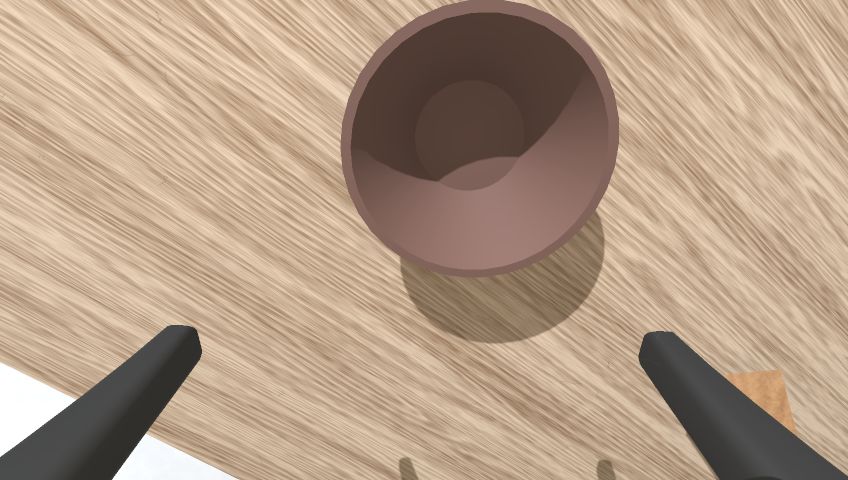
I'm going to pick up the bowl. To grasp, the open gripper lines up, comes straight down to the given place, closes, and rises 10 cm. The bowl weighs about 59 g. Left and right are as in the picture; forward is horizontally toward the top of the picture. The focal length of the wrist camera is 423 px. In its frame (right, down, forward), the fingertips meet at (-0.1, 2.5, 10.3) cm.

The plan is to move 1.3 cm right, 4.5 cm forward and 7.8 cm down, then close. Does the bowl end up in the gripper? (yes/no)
yes

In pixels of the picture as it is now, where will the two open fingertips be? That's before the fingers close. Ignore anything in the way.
(312, 105) and (604, 109)
